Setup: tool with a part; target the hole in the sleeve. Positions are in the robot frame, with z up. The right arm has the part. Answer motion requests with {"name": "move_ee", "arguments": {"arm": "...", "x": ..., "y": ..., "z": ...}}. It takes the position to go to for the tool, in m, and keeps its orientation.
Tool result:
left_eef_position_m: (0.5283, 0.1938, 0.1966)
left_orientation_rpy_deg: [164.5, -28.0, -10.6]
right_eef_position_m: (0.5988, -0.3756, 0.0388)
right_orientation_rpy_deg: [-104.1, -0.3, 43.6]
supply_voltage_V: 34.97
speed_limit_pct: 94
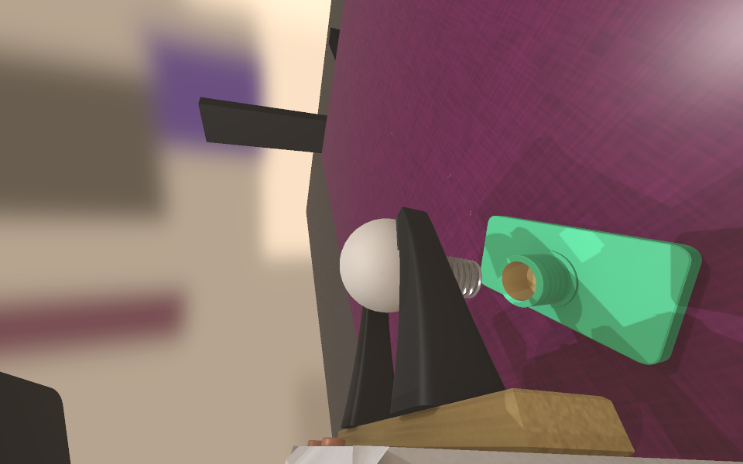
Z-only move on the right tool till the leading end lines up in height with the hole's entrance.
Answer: {"name": "move_ee", "arguments": {"arm": "right", "x": 0.5988, "y": -0.3756, "z": 0.0118}}

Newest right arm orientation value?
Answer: [-104.1, -0.3, 43.6]
